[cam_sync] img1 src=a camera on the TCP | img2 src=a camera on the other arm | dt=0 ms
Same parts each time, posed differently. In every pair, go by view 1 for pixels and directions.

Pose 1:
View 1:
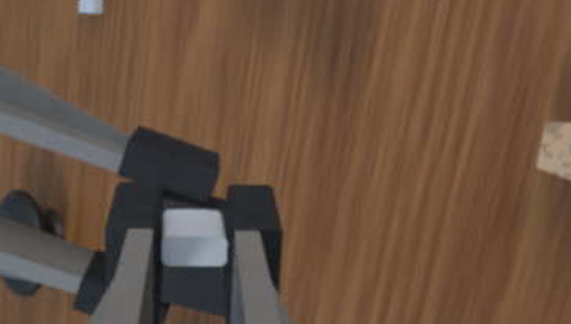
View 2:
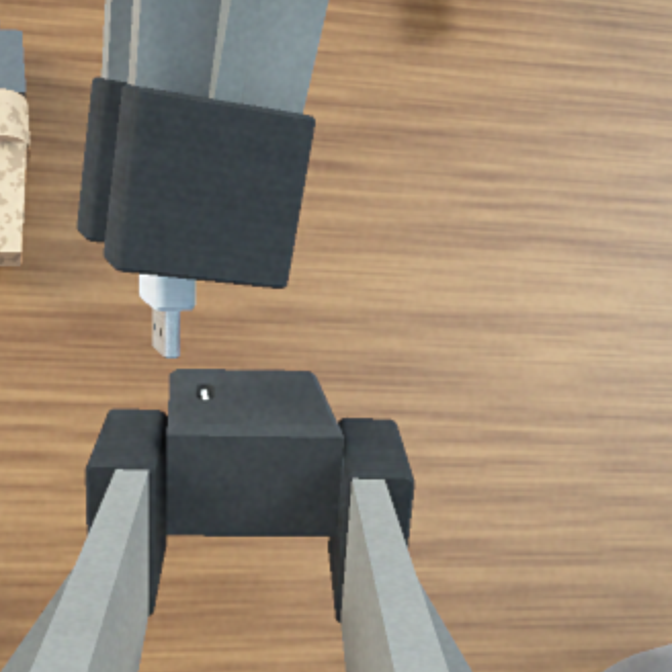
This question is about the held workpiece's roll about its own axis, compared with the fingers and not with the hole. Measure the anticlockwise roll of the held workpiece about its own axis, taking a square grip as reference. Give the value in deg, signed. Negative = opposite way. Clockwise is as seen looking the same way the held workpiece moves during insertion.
0
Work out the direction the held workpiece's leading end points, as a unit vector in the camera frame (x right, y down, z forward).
[-0.03, -0.27, 0.96]
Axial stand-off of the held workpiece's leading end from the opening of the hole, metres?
0.0074 m

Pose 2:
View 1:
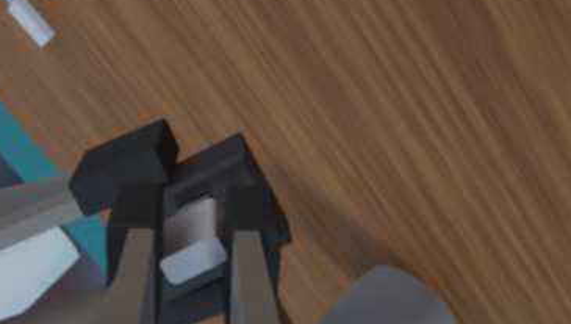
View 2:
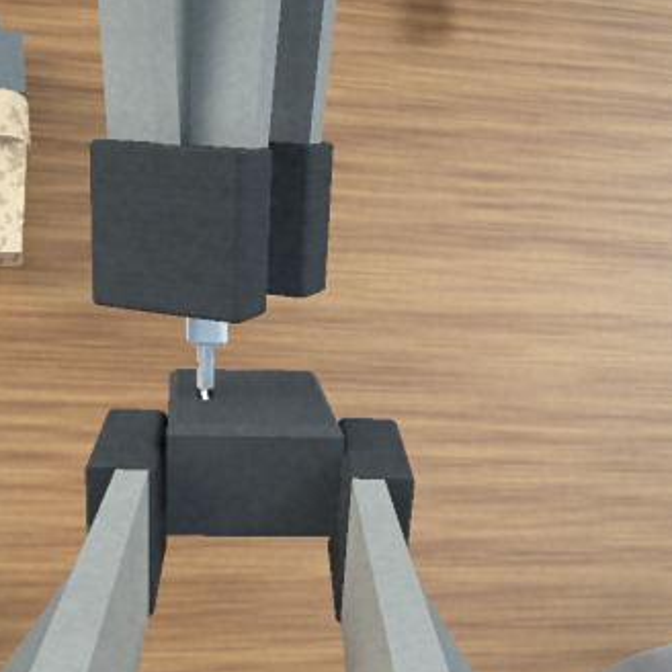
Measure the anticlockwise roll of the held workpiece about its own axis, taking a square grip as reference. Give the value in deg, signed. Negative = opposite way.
29
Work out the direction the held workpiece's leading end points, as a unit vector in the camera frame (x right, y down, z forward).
[0.00, -0.40, 0.92]
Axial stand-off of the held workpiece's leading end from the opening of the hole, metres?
0.0013 m

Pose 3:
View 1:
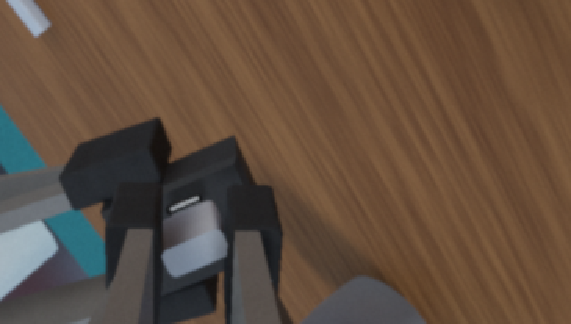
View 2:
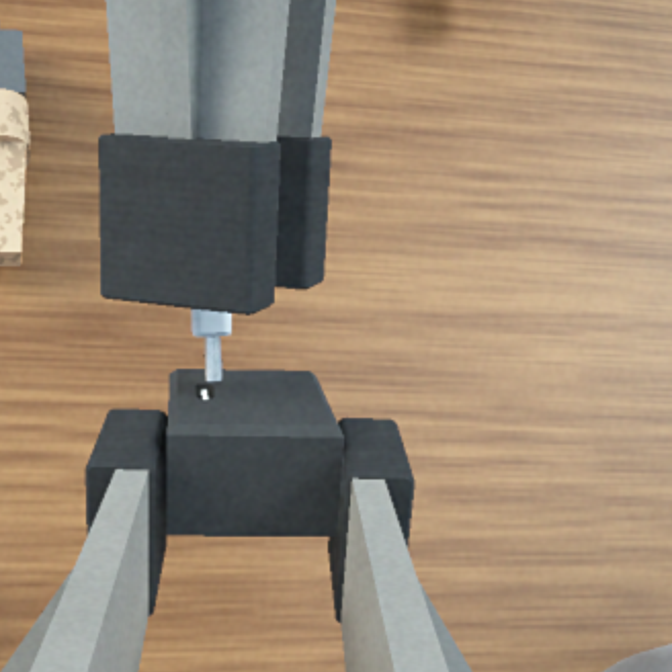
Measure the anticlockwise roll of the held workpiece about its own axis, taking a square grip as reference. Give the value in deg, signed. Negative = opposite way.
25
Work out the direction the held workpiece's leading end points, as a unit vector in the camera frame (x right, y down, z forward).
[-0.05, -0.30, 0.95]
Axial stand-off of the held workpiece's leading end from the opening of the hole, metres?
0.0019 m
